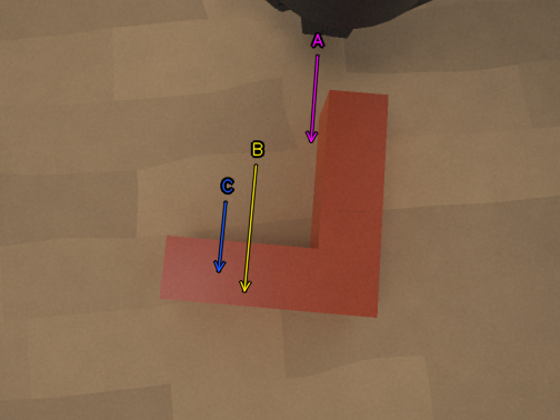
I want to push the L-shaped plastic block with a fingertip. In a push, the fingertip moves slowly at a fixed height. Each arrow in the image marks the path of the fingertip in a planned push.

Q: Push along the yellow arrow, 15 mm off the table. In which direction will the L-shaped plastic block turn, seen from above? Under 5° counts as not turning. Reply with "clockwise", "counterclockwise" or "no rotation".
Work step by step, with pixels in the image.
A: The push goes from (256, 165) to (244, 290).
In the image, it goes mostly down.
The center of mass is at (304, 231).
The push's line passes left of the center of mass.
Pushing down, left of the center of mass, turns it counterclockwise.
Answer: counterclockwise
